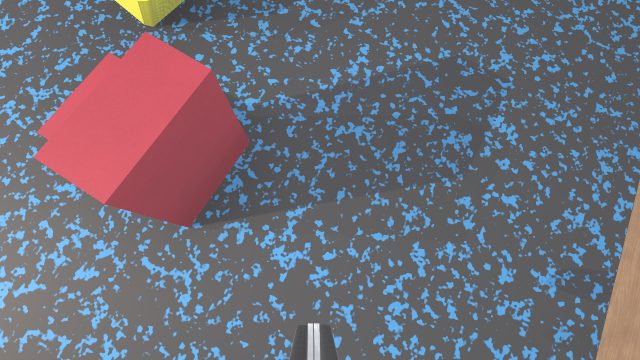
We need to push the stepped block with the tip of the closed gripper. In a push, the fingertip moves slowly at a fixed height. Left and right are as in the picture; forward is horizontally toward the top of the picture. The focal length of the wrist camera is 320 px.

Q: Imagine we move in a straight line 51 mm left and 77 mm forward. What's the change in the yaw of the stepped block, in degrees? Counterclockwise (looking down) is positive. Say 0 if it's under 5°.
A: 20
